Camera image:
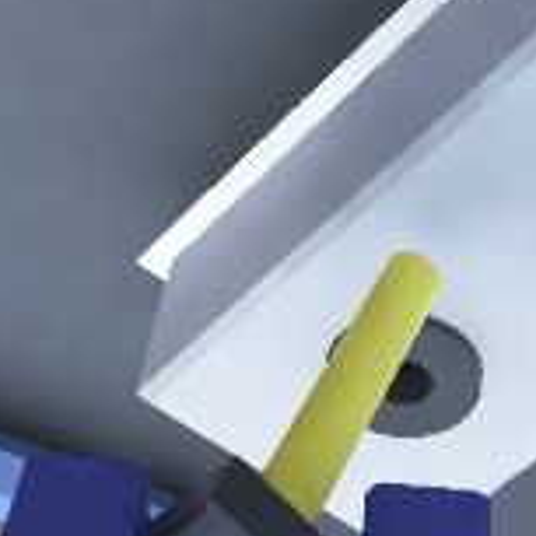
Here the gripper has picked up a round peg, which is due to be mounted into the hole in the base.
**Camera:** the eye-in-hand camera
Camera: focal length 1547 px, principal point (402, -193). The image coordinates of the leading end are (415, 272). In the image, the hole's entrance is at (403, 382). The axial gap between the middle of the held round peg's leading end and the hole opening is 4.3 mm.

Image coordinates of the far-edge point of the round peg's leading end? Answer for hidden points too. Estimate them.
(413, 291)
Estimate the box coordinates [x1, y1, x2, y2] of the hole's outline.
[372, 360, 433, 404]
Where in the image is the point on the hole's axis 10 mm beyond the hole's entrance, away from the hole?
(397, 464)
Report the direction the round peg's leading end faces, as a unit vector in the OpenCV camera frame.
[0.37, -0.38, 0.85]
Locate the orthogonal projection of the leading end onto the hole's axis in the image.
(400, 416)
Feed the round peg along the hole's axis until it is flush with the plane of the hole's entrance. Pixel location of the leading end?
(417, 240)
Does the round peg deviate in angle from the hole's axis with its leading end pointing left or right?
right
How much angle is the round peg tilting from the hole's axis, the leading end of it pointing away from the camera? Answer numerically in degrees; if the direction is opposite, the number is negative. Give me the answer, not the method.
2
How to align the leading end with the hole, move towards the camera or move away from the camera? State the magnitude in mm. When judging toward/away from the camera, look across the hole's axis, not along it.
away, 19 mm
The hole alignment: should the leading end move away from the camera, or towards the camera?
away
